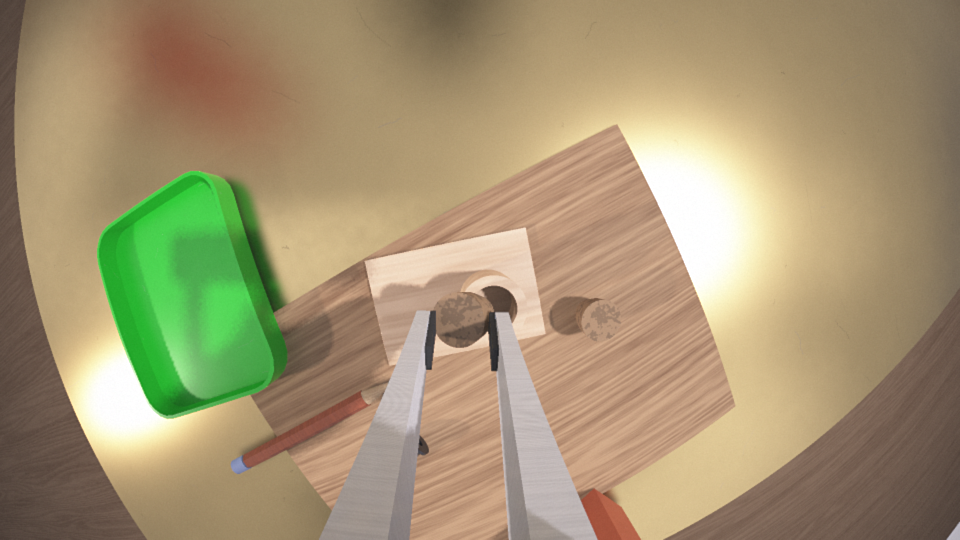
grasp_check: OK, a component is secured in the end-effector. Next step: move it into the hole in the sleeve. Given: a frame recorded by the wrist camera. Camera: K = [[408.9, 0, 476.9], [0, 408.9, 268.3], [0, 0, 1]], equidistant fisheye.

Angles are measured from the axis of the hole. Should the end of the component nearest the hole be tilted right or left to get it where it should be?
left
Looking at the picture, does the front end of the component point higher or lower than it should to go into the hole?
lower
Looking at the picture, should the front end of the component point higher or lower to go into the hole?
higher
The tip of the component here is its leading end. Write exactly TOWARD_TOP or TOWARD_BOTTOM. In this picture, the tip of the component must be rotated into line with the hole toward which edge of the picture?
TOWARD_TOP
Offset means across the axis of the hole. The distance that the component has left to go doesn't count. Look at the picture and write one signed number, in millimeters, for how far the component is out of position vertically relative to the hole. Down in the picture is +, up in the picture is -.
+1.3 mm
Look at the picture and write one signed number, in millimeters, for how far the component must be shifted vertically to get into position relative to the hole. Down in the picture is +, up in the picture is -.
-1.3 mm
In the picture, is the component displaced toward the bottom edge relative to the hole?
Yes
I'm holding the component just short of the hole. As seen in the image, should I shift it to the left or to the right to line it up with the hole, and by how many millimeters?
To the right, 8.0 mm
